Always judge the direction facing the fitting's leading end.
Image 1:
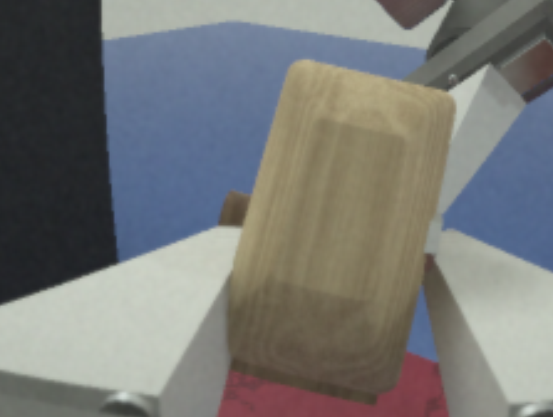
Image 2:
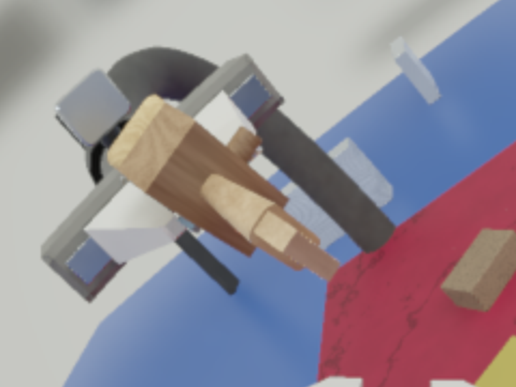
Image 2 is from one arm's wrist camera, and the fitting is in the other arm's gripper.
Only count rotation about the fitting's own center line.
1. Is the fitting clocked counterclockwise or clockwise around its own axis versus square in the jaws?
counterclockwise
